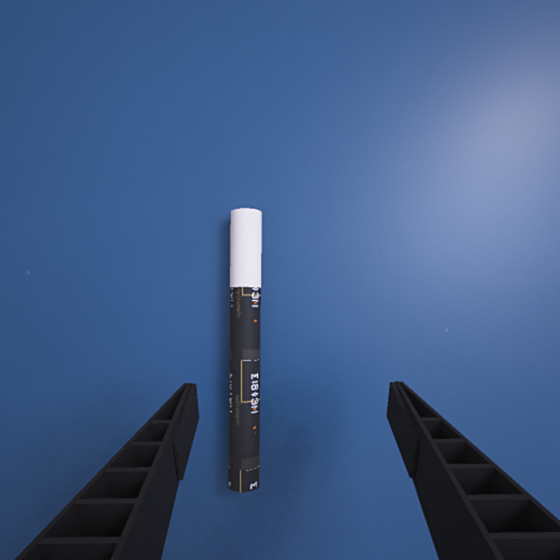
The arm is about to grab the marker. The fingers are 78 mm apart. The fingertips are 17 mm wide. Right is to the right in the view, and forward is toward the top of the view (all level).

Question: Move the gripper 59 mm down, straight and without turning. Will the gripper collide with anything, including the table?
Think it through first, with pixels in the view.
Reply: Path of the gripper's tip: [293, 399] to [289, 376]
Height above the table: 50 mm to -8 mm
After 47 mm, a finger hits the table at [209, 394].
Answer: Yes

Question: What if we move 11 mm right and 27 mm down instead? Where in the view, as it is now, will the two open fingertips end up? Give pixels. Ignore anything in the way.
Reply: [232, 388] and [395, 386]

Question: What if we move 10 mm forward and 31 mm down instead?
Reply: [210, 366] and [370, 365]
